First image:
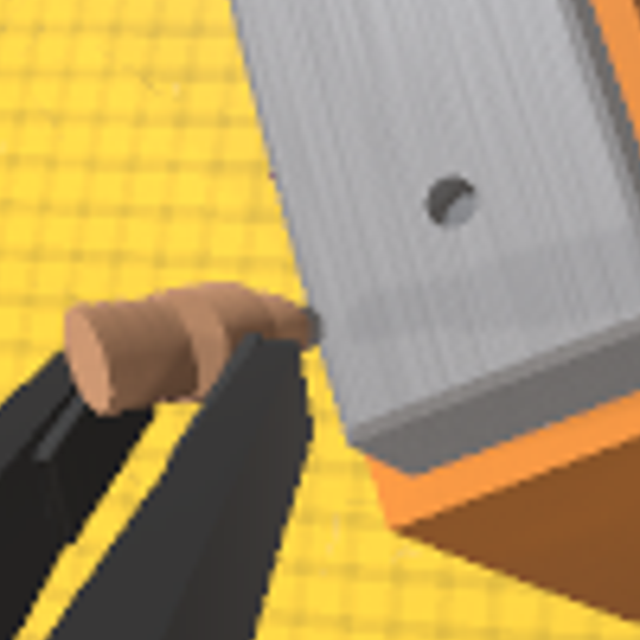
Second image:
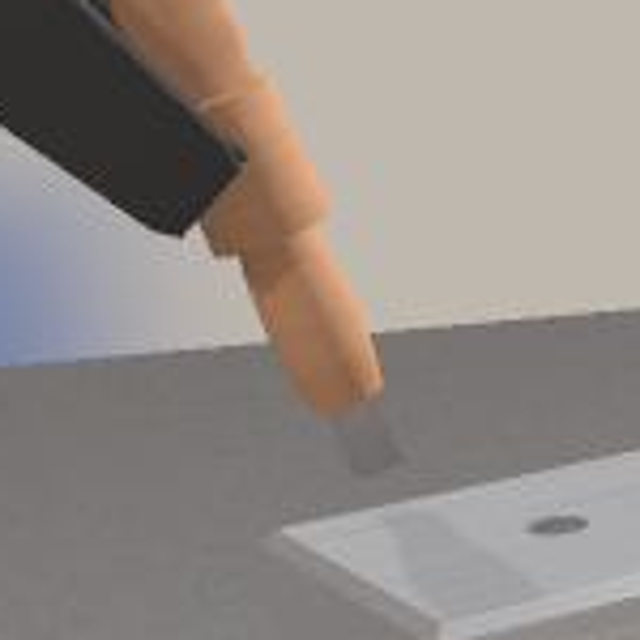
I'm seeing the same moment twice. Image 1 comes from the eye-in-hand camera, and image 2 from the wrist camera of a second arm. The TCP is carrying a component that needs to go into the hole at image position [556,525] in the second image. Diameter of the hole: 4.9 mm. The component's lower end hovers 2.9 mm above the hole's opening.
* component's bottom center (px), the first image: (302, 328)
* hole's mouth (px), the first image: (451, 202)
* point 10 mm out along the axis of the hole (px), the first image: (418, 169)
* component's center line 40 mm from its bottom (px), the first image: (120, 354)
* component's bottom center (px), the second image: (379, 466)
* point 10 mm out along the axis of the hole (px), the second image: (541, 395)
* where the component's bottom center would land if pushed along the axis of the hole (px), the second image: (384, 502)
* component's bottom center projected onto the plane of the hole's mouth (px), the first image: (313, 335)
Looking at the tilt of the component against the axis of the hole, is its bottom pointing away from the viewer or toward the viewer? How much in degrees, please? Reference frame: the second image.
away, 3.0°
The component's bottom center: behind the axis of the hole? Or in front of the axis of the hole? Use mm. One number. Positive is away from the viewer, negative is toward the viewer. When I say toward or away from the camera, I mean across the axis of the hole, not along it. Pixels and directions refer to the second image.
12.0
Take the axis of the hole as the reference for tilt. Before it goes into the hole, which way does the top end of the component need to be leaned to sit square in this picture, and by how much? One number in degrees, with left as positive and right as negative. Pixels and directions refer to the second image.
-15.3°
